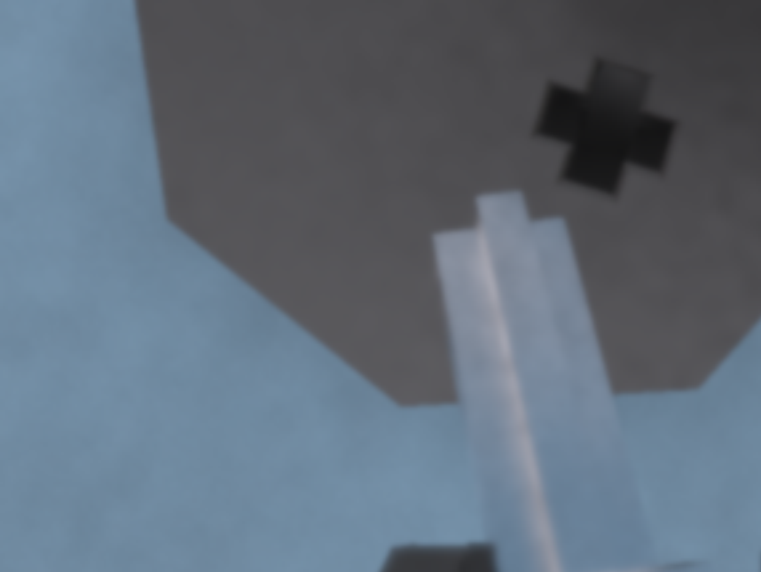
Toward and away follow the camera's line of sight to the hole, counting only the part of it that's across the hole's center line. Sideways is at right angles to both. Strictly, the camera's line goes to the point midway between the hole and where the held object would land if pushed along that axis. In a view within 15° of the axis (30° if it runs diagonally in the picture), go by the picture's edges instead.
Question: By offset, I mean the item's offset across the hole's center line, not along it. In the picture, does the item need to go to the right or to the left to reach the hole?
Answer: It needs to go to the right.
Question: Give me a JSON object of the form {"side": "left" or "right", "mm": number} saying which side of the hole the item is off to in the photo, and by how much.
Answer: {"side": "left", "mm": 3.7}
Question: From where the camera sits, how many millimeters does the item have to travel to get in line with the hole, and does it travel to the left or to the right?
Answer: 3.7 mm, to the right
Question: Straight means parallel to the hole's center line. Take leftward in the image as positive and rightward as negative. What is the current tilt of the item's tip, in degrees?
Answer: 27°
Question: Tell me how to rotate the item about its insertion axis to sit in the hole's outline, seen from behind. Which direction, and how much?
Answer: Clockwise, 15 degrees
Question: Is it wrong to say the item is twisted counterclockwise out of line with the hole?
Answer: No
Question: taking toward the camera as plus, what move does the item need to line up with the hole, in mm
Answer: +2.9 mm
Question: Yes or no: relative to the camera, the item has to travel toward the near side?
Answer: Yes
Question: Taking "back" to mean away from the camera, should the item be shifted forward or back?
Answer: forward
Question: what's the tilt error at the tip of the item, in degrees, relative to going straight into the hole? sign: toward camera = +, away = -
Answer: +16°
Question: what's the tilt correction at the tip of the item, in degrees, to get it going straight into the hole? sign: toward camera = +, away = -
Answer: -16°
